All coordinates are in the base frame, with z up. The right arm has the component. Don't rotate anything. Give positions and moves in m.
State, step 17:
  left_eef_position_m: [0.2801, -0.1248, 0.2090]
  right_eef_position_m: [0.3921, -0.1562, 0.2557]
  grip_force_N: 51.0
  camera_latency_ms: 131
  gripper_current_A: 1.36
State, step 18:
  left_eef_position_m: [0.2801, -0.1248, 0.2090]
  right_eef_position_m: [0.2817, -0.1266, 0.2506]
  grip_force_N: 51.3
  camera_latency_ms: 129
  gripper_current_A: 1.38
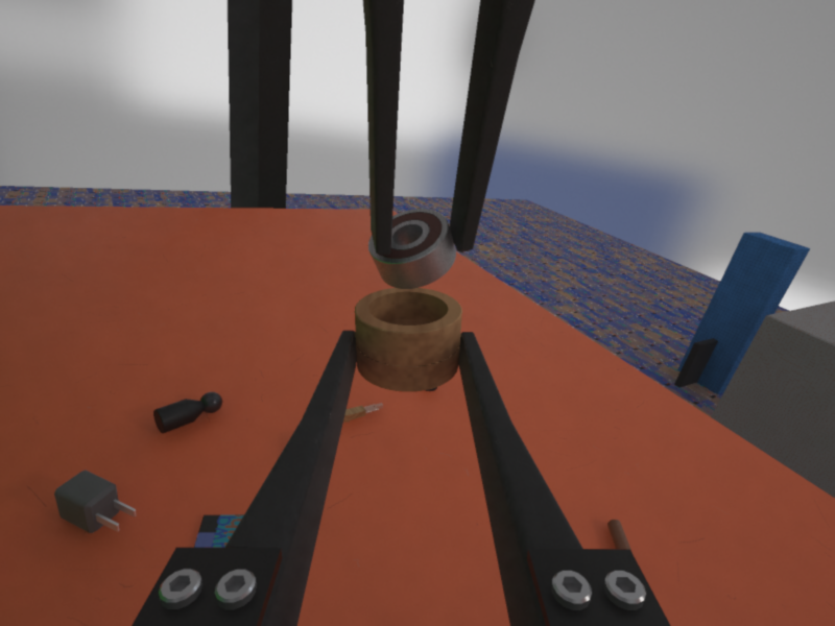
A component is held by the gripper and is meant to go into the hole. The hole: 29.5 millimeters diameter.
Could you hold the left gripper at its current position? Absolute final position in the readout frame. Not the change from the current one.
[0.2801, -0.1248, 0.2090]
